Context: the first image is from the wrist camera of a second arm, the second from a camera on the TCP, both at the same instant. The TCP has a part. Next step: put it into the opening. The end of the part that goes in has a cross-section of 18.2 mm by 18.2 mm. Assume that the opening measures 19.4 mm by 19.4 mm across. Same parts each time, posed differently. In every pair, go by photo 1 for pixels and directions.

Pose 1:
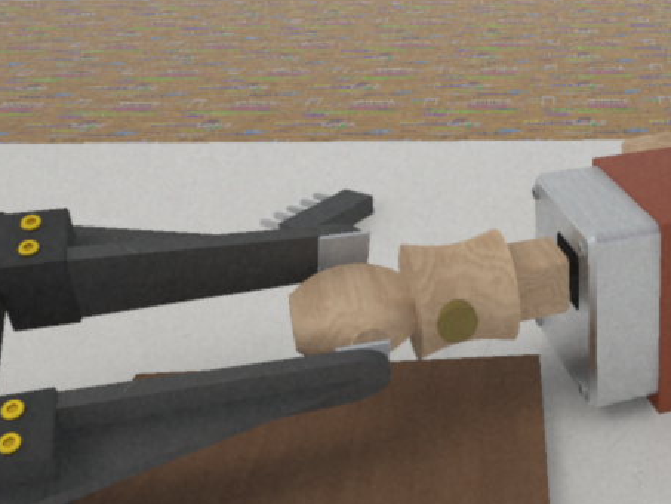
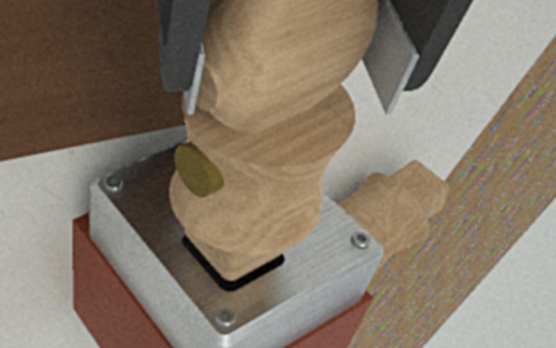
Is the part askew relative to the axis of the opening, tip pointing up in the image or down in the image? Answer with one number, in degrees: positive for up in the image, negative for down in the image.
0
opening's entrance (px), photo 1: (567, 270)
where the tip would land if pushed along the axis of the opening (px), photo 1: (567, 271)

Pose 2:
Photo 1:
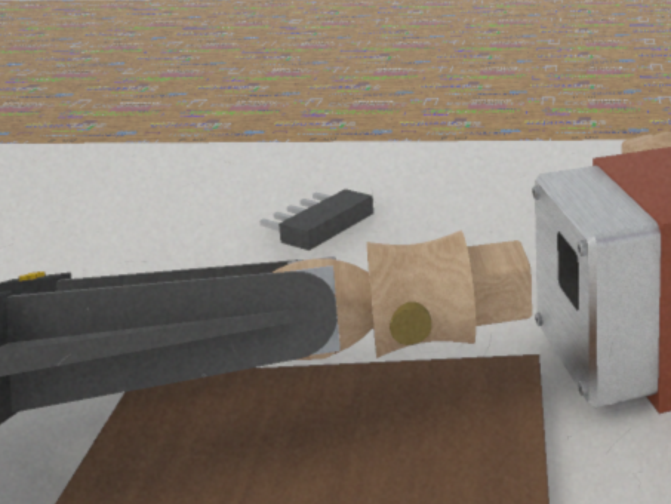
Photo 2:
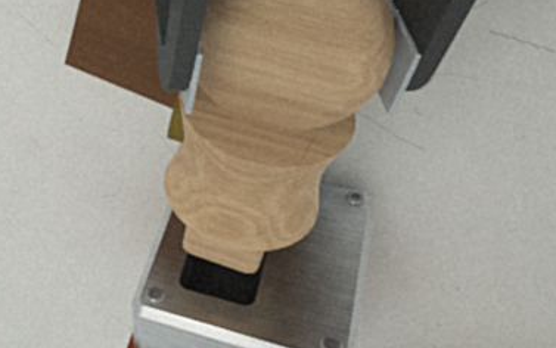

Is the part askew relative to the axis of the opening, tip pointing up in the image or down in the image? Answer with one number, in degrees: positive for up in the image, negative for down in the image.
-3
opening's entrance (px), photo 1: (567, 270)
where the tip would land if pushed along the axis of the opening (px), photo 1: (567, 270)

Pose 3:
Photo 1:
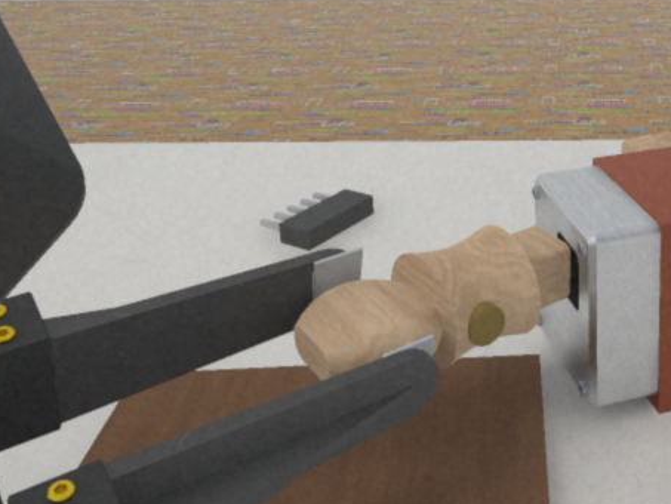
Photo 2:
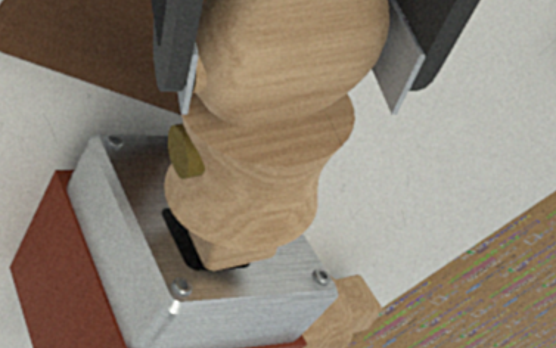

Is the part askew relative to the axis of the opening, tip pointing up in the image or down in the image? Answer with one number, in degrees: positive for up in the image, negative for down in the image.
9
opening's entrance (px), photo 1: (567, 270)
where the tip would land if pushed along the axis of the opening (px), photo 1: (564, 258)
